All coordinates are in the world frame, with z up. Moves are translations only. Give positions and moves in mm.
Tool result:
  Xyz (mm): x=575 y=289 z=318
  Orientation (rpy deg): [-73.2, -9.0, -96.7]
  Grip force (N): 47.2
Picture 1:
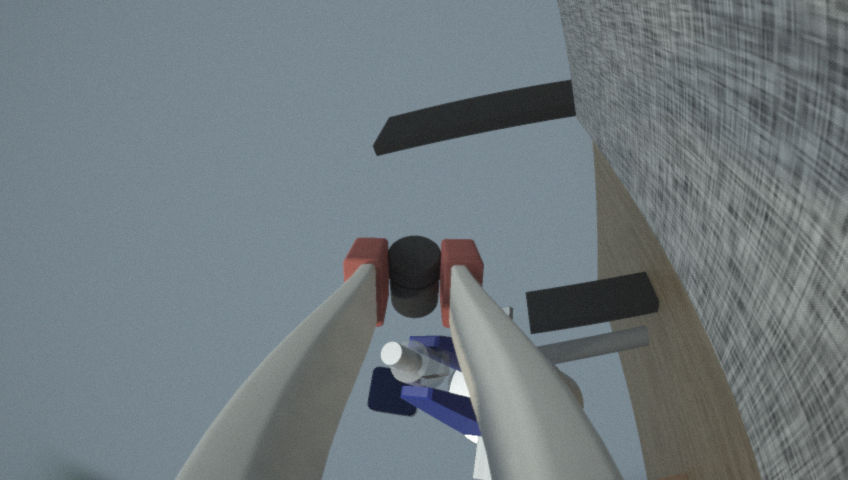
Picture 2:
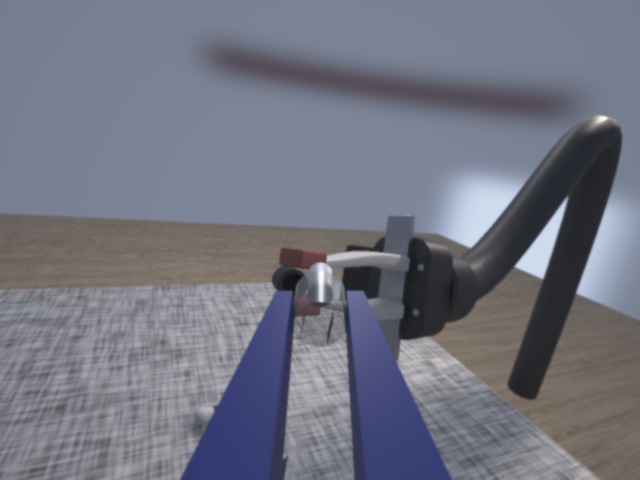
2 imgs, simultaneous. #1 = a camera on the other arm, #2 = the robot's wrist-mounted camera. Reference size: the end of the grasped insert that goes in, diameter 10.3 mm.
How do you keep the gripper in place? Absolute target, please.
x=575 y=289 z=318
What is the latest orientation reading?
[-73.2, -9.0, -96.7]
